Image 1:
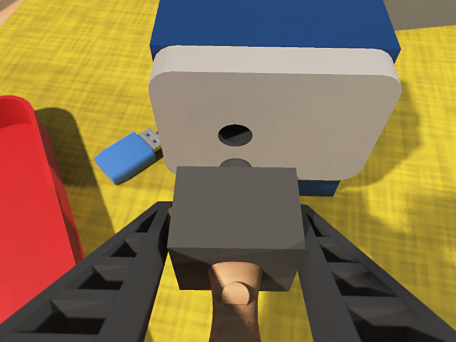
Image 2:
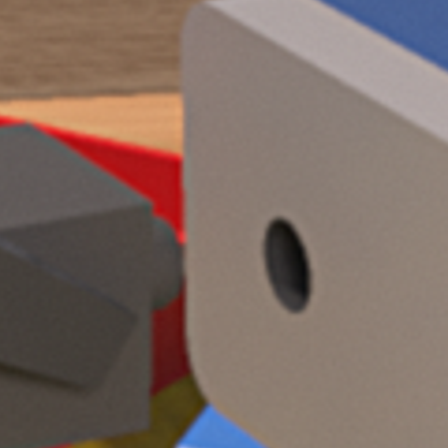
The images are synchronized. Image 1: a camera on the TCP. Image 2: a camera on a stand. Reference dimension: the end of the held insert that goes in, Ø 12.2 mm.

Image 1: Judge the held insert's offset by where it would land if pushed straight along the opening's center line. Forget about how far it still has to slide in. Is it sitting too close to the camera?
Yes
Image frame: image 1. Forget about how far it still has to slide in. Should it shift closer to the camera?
No
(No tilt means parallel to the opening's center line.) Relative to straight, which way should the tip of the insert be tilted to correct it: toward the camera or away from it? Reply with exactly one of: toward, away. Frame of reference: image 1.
toward
